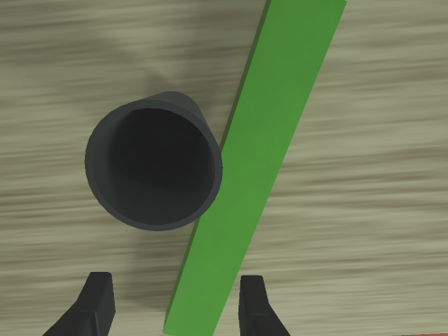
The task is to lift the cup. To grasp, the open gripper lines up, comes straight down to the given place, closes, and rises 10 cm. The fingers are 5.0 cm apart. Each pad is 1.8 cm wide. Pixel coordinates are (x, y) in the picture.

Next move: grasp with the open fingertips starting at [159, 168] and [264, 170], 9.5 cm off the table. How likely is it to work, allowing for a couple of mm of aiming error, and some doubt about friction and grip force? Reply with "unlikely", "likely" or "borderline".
likely
